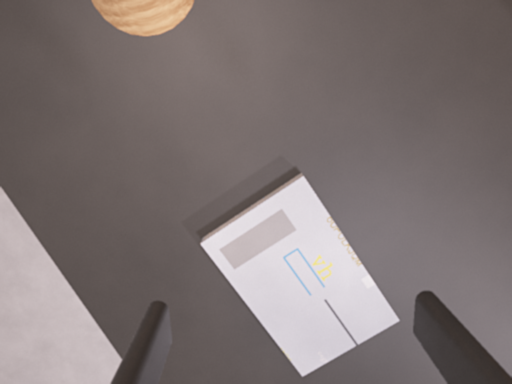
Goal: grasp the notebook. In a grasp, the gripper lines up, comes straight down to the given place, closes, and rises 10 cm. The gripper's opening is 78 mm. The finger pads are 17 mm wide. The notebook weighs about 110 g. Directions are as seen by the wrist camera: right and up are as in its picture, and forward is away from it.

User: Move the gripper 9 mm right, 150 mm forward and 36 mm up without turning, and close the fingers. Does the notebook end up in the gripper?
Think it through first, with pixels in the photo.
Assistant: Open fingertips: (229, 200) and (338, 196)
Their height above the table: 7 mm
Way in: clear.
The fingers overlap it by 5 mm from their tips.
They meet a corner or a slope.
That's too steep for friction to hold.
Answer: No
